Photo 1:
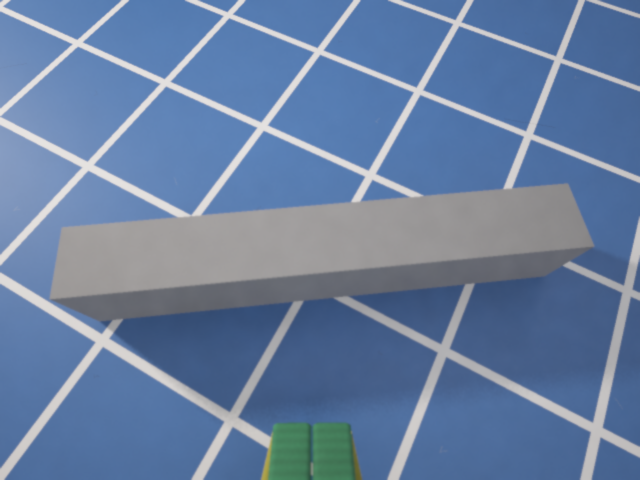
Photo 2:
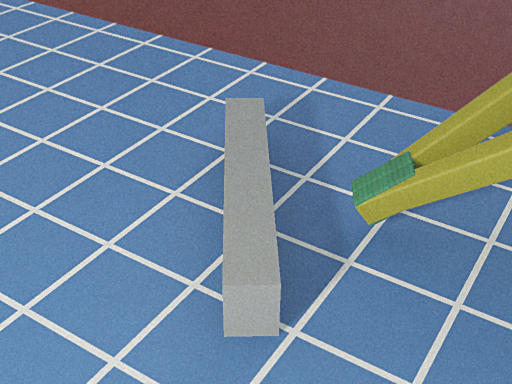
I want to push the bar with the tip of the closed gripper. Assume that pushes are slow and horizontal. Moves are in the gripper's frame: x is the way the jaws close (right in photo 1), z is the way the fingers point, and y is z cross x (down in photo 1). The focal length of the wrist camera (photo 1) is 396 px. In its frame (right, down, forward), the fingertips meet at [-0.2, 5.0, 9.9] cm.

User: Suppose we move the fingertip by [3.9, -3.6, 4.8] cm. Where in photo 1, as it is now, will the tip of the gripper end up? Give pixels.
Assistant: [438, 225]

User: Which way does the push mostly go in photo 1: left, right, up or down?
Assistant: up

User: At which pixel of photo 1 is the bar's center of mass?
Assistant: [327, 254]

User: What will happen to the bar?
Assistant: It slides, and turns counterclockwise by about 15° (seen from above).
